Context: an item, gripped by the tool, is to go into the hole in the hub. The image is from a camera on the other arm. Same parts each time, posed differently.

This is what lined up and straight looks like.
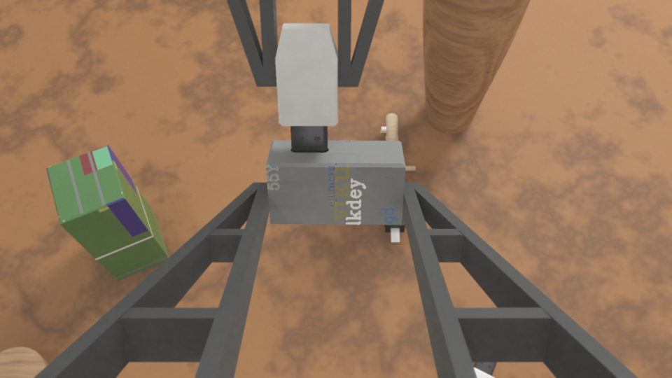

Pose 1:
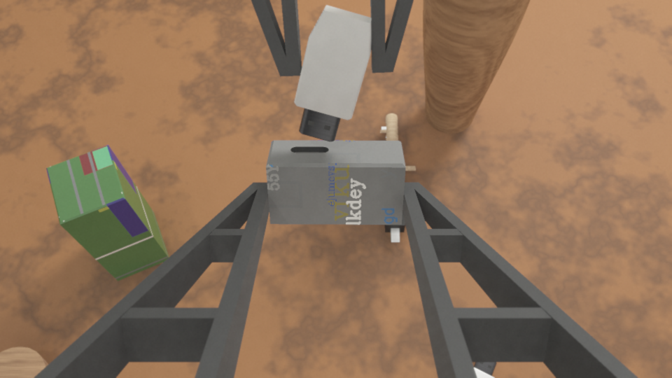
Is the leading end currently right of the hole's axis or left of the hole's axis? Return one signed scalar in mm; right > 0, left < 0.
2
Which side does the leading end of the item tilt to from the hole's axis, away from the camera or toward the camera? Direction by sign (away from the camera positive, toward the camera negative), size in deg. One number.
2
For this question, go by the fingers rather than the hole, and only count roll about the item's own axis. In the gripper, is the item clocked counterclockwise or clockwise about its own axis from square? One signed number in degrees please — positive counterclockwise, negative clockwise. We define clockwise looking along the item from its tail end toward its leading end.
-6
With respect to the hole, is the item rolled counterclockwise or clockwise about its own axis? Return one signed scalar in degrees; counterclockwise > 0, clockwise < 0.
-6
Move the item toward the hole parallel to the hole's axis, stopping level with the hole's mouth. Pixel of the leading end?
(316, 150)

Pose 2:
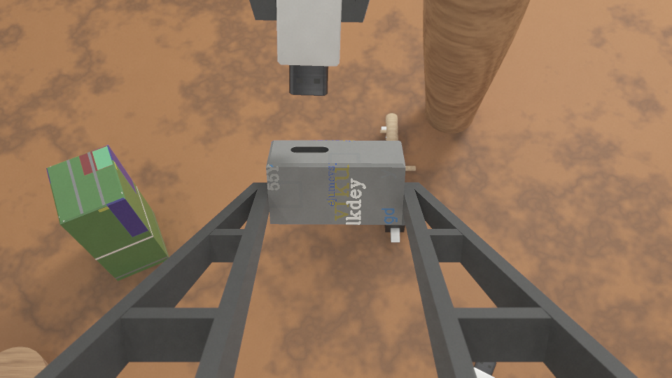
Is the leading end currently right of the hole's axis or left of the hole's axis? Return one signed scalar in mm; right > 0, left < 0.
0
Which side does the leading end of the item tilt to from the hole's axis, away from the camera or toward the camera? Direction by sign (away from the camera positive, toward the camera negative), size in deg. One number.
-3
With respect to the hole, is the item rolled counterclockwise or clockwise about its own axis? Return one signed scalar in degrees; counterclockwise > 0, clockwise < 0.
1
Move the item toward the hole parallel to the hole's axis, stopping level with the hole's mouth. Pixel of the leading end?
(310, 149)

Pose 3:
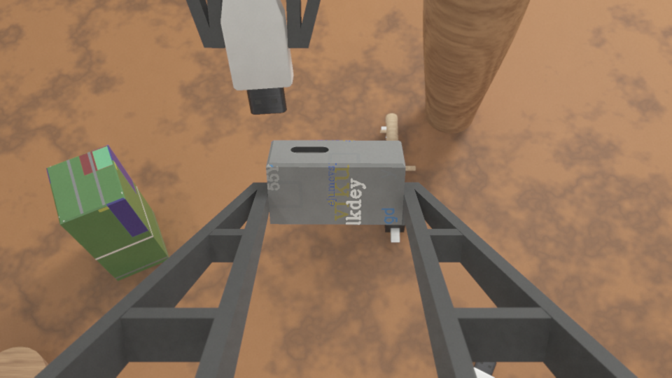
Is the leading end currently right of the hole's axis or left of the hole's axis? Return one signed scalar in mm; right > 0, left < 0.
-9
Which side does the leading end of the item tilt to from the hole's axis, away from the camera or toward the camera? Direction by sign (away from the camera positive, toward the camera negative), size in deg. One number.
3
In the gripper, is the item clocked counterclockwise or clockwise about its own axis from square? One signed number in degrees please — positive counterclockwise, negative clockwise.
0
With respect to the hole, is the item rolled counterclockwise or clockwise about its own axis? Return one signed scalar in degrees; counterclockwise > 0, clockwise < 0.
0
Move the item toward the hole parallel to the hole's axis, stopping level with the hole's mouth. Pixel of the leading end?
(271, 141)

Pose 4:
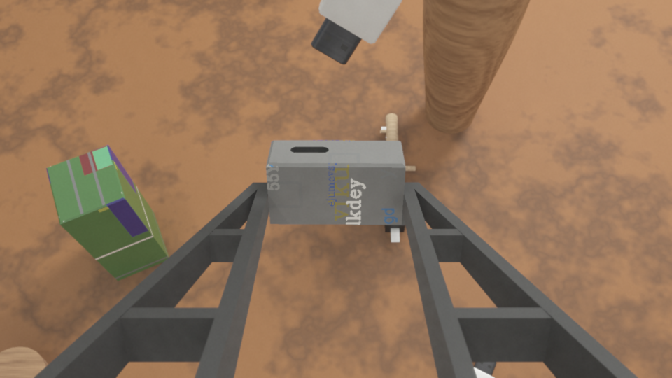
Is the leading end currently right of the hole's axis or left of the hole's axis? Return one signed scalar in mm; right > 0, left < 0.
4
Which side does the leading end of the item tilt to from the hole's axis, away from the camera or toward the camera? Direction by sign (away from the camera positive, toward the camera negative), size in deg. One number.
3
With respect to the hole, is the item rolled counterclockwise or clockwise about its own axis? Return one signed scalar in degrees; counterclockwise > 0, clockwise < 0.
-1
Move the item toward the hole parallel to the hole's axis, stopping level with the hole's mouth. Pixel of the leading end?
(329, 154)

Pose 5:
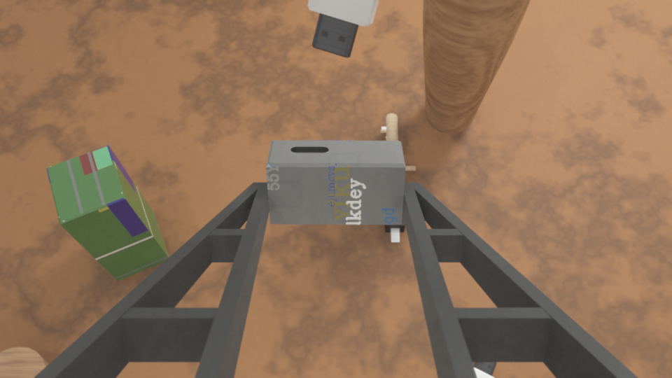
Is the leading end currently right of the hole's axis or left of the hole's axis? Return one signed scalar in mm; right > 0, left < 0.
5
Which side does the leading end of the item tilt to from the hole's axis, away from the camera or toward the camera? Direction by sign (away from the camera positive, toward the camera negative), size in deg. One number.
-9
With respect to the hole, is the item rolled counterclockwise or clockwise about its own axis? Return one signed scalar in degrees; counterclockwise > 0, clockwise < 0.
-15
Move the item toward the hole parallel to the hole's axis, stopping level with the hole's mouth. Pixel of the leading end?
(331, 153)

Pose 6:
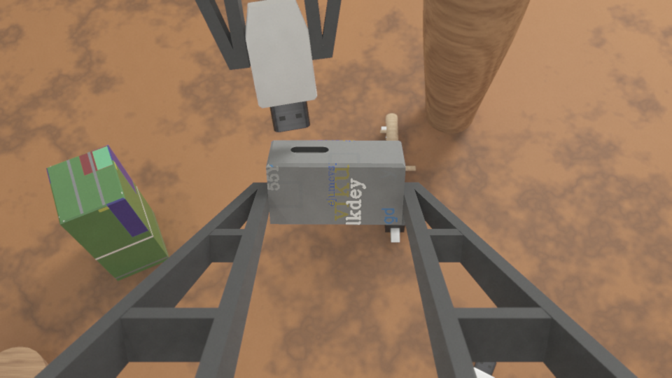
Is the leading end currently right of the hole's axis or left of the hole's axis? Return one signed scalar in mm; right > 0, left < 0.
-4
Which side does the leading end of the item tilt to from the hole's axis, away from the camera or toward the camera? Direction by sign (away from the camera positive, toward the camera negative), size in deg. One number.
-1
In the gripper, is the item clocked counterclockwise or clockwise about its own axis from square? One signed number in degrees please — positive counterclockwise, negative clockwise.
6
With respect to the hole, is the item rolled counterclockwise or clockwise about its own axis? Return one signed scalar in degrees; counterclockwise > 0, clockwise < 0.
10
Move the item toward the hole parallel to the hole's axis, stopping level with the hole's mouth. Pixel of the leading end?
(293, 147)

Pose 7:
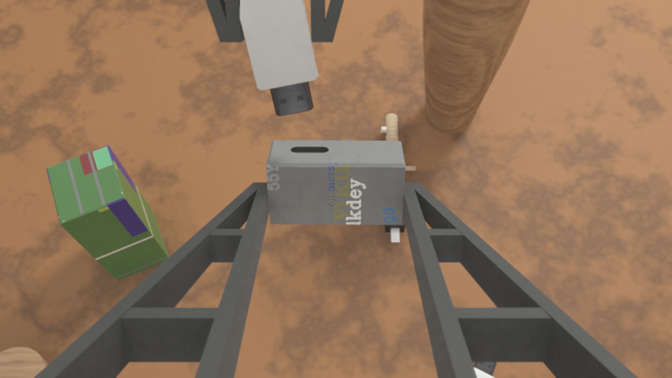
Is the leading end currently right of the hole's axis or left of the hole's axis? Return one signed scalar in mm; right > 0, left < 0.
-3
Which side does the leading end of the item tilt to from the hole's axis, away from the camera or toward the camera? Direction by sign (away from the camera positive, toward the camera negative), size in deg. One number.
-1
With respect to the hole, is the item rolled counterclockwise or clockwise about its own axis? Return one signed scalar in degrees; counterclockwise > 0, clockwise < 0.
6
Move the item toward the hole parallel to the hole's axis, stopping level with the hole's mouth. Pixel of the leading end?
(296, 153)
